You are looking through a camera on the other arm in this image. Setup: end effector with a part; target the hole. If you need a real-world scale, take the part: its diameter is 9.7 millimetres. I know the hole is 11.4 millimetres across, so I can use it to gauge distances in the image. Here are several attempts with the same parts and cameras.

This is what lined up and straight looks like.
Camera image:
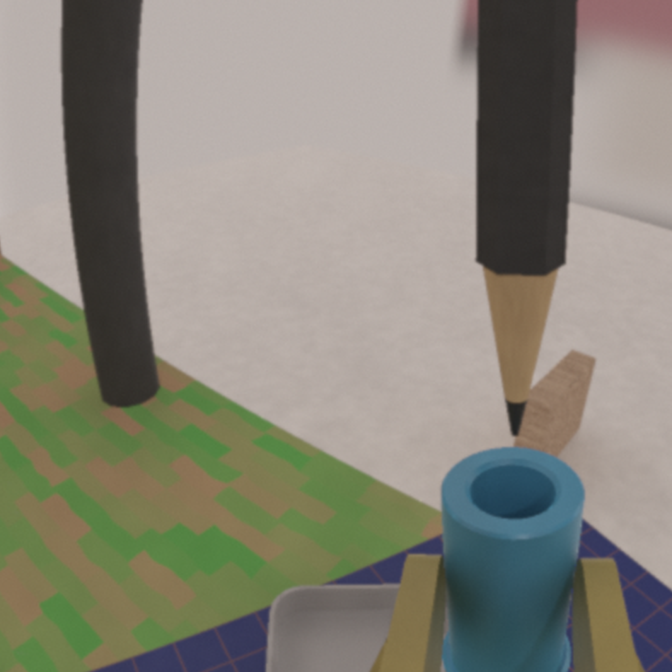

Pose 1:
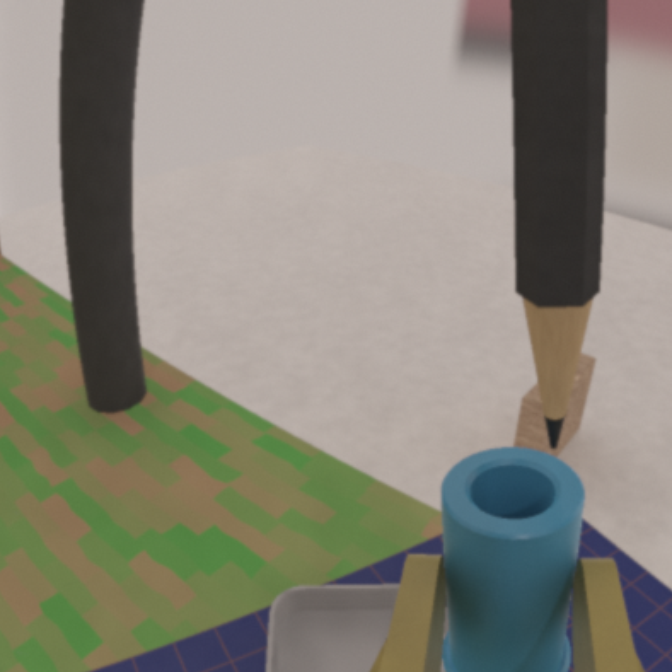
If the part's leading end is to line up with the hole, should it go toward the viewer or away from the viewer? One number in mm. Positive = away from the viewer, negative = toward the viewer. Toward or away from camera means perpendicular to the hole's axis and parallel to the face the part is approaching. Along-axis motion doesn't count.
-4
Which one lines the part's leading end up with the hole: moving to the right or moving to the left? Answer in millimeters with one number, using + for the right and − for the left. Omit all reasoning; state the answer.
-5
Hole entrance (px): x=513, y=486

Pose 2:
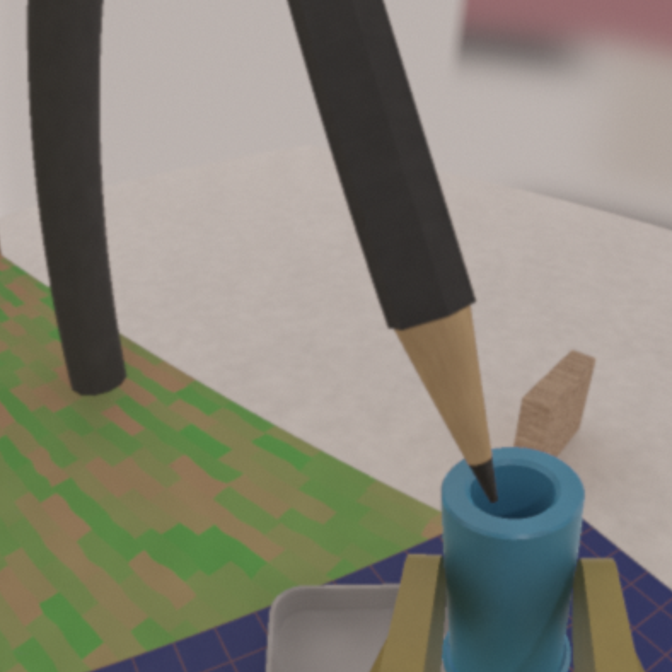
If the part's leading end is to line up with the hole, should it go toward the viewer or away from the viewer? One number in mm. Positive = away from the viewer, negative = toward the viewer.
10
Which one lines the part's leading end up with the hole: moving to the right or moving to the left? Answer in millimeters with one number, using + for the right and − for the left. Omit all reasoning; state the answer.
2
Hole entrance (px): x=513, y=486

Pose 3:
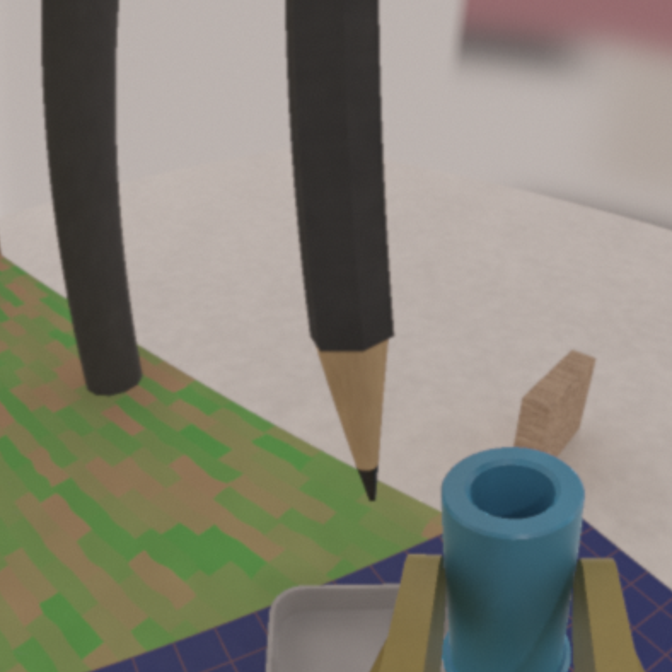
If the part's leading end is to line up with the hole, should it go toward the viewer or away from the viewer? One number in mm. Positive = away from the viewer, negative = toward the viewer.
3
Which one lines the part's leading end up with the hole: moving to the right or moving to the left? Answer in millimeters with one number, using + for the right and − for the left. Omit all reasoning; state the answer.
18
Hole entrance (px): x=513, y=486

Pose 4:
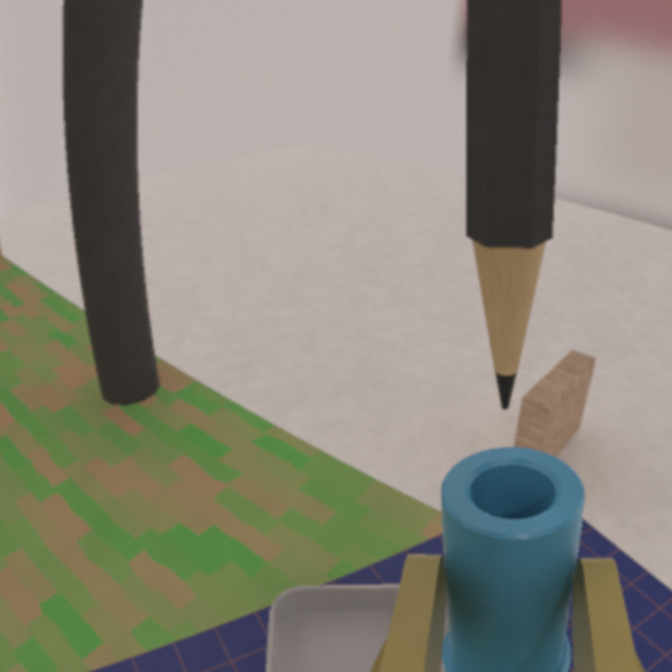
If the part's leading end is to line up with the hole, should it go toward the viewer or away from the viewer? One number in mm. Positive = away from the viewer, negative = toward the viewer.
-3
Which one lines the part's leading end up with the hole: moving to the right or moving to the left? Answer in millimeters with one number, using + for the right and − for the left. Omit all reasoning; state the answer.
1
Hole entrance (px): x=513, y=486

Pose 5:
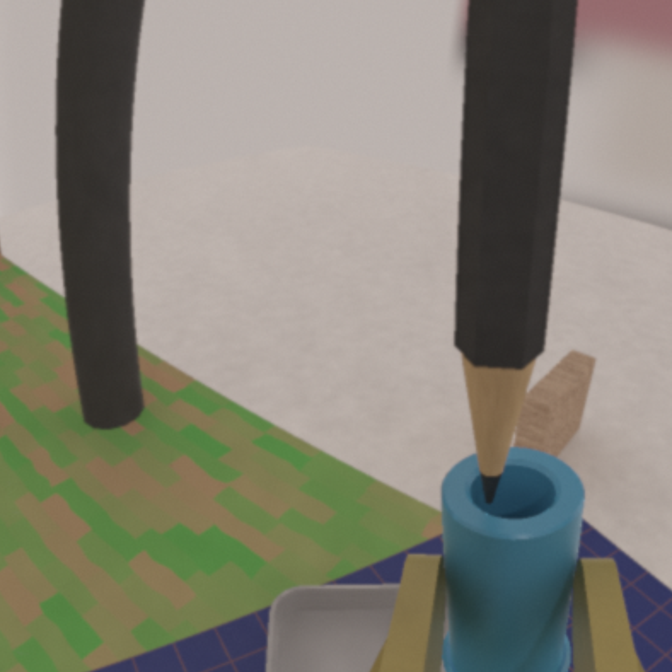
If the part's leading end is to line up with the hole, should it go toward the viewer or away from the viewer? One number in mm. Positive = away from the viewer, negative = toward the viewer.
3
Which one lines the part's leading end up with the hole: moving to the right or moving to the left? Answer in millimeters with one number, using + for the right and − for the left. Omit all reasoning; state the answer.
3
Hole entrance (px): x=513, y=486

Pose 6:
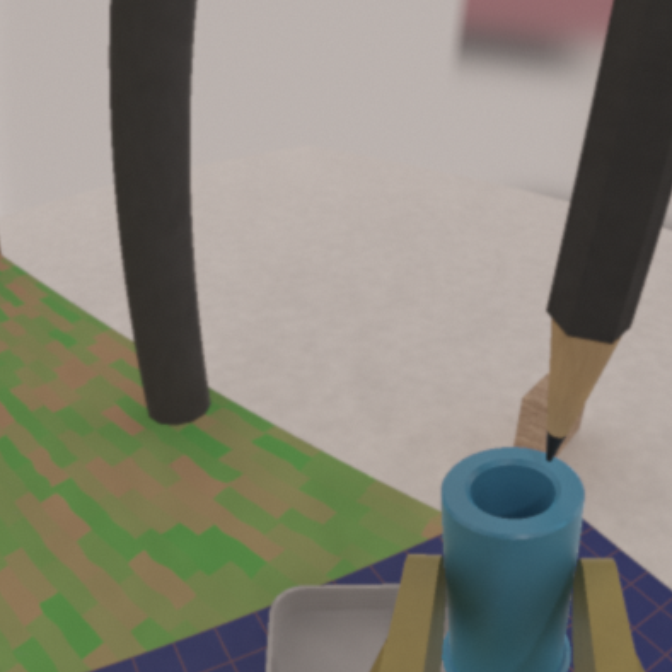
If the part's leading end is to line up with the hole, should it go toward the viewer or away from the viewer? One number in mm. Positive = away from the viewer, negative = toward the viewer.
-2
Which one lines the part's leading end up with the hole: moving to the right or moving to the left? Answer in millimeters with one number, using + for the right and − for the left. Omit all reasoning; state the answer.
-5
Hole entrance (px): x=513, y=486

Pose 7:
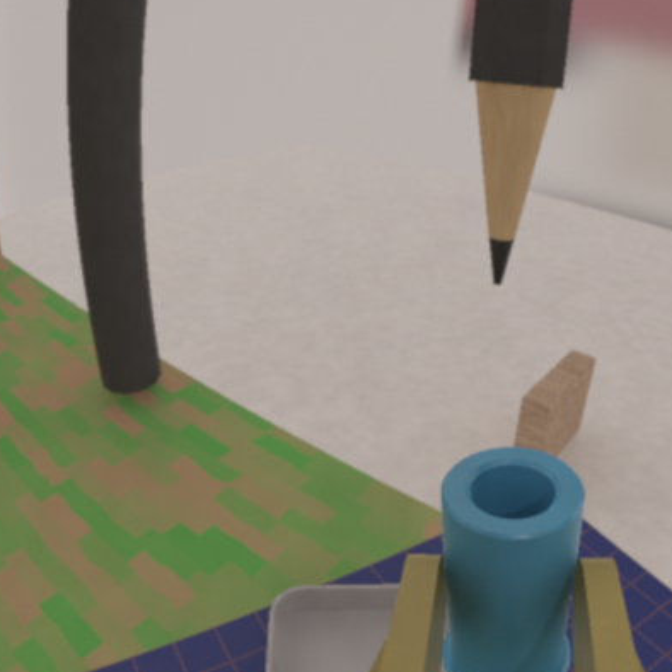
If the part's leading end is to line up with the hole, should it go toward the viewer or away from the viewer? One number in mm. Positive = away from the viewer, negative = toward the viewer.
-2
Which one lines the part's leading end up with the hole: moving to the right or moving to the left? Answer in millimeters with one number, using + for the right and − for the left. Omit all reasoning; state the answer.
2
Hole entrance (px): x=513, y=486
